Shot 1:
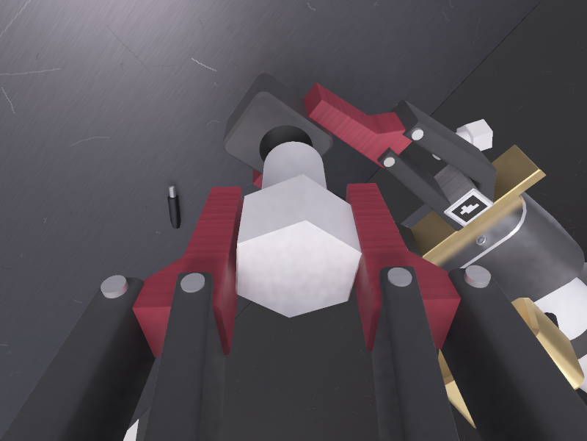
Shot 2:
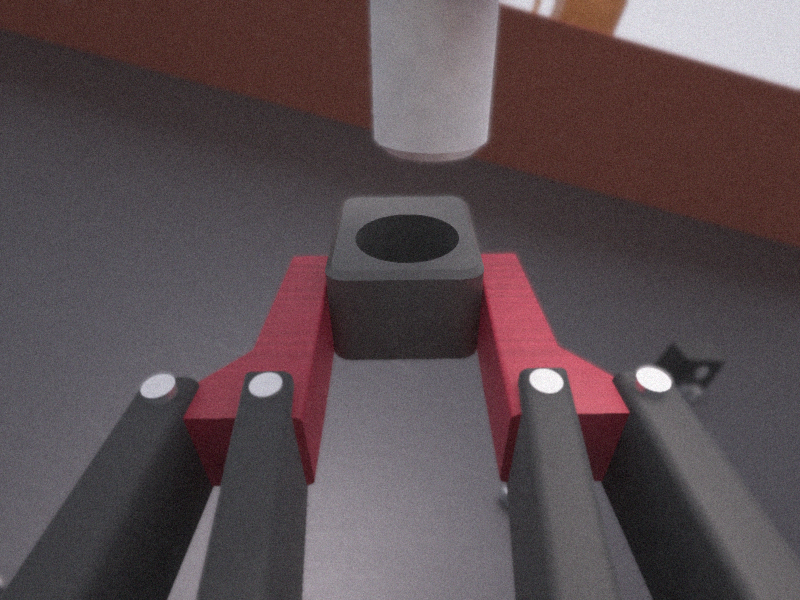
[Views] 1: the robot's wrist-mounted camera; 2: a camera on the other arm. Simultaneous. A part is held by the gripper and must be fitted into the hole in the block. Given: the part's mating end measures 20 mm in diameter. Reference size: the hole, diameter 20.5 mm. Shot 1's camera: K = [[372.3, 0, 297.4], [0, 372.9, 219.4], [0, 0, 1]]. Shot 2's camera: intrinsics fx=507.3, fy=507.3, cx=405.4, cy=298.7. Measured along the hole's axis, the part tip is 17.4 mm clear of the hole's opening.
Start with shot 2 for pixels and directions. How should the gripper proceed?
Swing the part's back end 2° toward the viewer, pivoting on its tip. Move the part 4.2 mm to the left and 0.7 mm toward the viewer. Then slide it straight in.
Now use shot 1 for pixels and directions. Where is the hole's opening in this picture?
(286, 150)
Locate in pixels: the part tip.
(293, 165)
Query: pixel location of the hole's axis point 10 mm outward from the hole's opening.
(286, 164)
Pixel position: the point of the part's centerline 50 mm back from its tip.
(296, 273)
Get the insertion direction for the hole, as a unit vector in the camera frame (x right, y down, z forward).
[-0.05, -0.64, 0.77]
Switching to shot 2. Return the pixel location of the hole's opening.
(407, 236)
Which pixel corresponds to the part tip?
(430, 148)
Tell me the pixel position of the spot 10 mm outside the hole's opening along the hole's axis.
(406, 188)
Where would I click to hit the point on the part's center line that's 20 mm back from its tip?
(433, 21)
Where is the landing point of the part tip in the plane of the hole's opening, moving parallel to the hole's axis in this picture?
(428, 235)
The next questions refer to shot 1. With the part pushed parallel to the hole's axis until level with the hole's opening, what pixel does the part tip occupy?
(291, 141)
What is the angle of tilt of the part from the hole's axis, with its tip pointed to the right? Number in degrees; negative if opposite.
+1
